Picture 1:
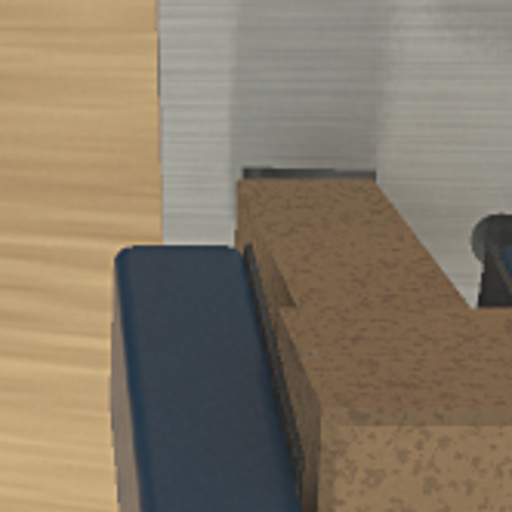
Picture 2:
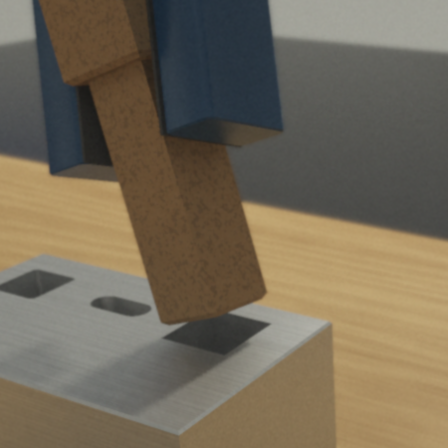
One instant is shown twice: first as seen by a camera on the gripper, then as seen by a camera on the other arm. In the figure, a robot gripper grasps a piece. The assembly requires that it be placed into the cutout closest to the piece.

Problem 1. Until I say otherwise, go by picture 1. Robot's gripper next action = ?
Swing the piece's rear end 21° to the left and 6° toward the top of the picture, pivoting on its leading end. Turn it 3° anticlockwise, as seen from its rear end. Then push it straight in.
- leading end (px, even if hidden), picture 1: (300, 240)
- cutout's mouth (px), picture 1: (308, 234)
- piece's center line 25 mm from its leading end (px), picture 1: (343, 320)
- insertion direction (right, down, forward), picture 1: [0.38, -0.13, 0.92]
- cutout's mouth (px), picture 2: (217, 330)
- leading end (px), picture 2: (216, 312)
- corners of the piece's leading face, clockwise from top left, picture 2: (169, 325), (215, 308), (261, 299), (216, 317)
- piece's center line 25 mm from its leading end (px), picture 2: (180, 189)
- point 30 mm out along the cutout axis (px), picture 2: (204, 187)
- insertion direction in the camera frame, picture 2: [0.00, 0.91, 0.41]
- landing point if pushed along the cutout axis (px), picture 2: (217, 331)
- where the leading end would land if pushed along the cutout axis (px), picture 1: (307, 233)
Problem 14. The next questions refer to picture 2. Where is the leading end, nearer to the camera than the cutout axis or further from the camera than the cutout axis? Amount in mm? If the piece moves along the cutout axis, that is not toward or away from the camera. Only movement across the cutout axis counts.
0.1 mm nearer
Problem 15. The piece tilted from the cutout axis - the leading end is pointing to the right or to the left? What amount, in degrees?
11° right
